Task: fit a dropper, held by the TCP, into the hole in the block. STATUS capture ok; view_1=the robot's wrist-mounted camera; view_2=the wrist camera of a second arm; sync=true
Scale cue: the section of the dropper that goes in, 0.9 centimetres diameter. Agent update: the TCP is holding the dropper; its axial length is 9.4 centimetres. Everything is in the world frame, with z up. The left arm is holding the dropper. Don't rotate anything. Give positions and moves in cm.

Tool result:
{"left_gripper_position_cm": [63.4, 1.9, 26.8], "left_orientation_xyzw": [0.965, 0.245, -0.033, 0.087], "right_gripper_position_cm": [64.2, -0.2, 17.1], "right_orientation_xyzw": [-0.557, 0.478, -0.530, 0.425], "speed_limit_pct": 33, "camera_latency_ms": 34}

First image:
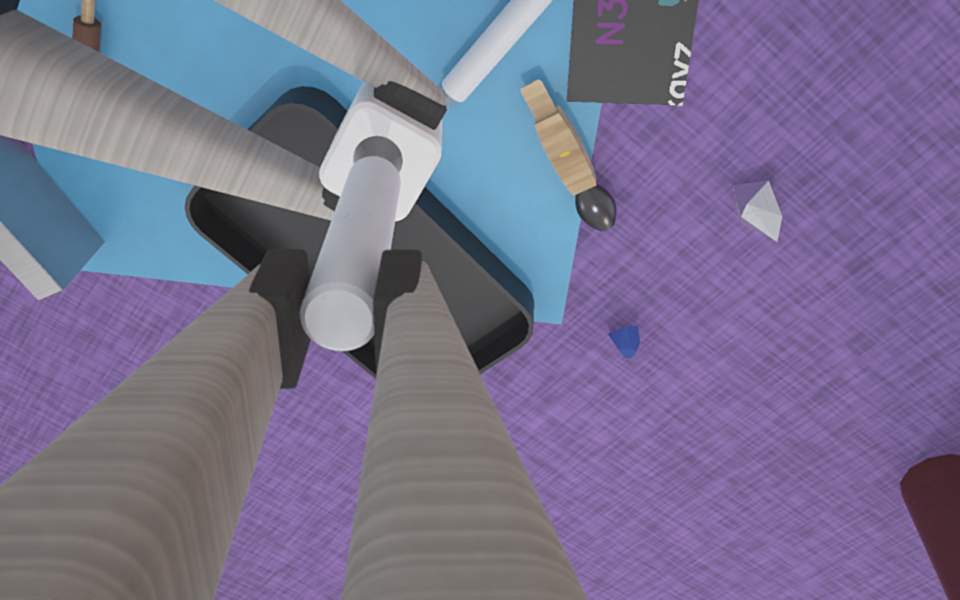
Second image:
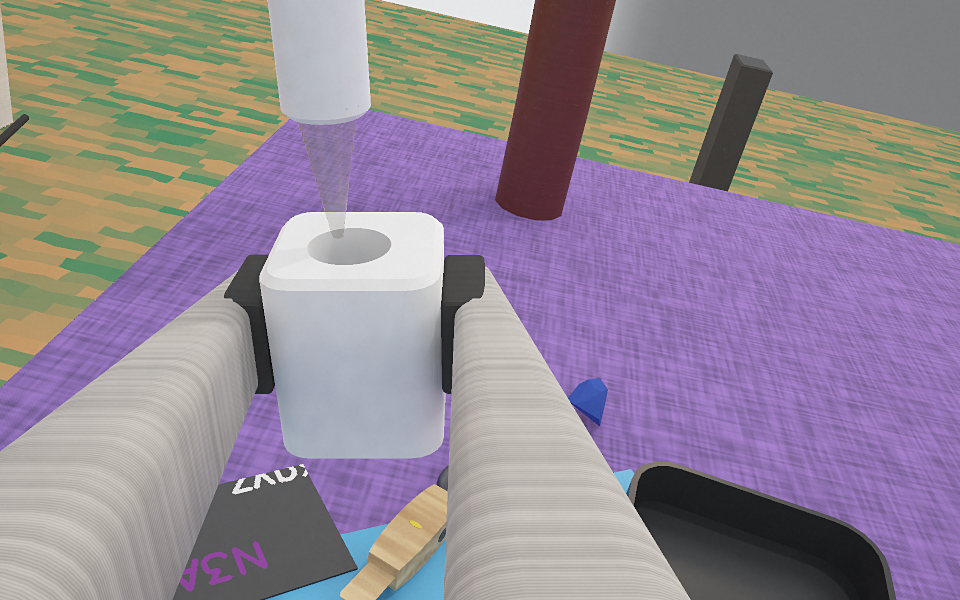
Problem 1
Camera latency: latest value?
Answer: 34 ms
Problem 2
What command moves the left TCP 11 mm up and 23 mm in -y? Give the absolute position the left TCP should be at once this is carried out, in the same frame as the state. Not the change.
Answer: [63.4, -0.4, 27.9]
